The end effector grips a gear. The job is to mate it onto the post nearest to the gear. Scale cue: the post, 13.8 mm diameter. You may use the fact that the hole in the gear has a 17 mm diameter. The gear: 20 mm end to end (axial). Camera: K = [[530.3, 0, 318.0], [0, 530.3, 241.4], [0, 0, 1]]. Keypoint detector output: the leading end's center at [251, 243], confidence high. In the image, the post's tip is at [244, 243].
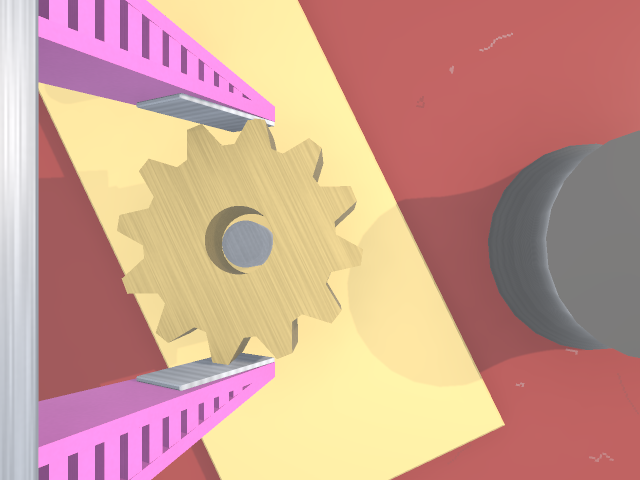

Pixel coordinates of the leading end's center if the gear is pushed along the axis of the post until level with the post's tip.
[253, 243]
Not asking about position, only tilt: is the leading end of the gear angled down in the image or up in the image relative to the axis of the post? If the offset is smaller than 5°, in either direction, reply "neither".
neither
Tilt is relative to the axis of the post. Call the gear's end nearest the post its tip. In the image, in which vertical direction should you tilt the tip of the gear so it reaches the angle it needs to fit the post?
Up
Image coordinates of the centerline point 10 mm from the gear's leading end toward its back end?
[245, 241]
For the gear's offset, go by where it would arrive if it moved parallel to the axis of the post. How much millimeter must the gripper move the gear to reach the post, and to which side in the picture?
2.5 mm to the left
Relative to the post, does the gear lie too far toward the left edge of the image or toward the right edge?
It lies too far toward the right edge.
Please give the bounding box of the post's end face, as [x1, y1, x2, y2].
[226, 225, 262, 262]
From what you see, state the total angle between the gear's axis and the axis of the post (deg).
2
